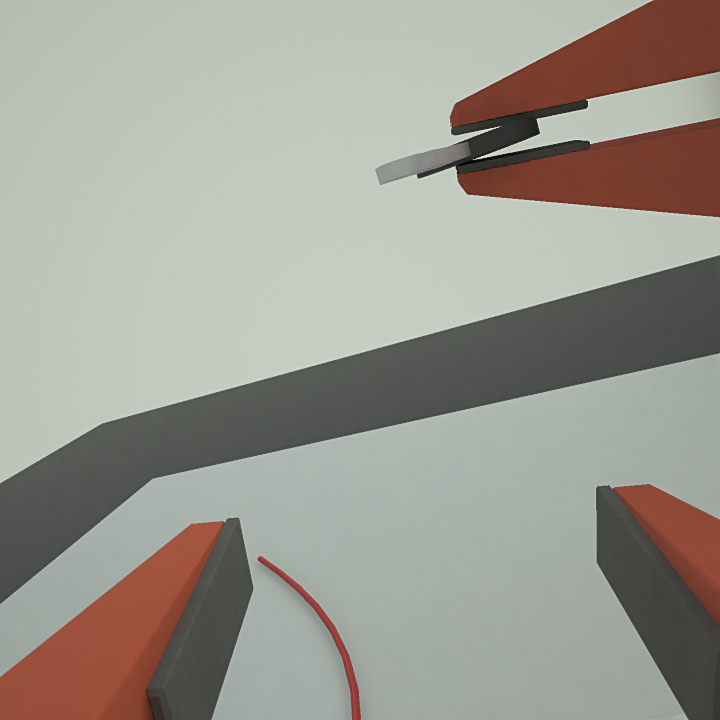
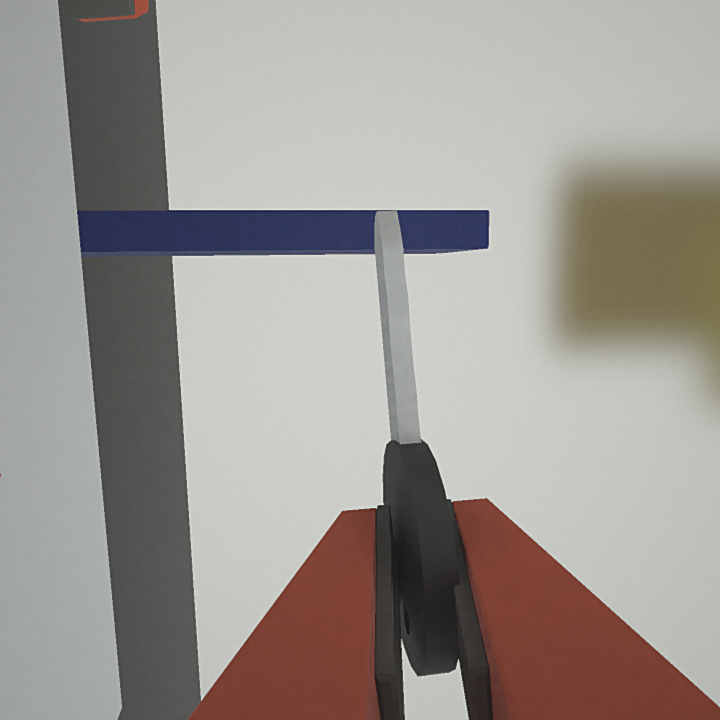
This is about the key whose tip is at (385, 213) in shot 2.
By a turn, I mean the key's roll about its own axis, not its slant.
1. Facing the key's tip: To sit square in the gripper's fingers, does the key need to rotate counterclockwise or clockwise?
Clockwise

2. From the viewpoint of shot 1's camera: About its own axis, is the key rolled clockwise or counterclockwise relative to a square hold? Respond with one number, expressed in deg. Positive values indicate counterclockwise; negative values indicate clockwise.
10

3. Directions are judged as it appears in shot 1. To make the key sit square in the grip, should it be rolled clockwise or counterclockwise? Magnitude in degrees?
Clockwise, 10 deg

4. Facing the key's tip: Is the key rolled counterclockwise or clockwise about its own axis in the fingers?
Counterclockwise
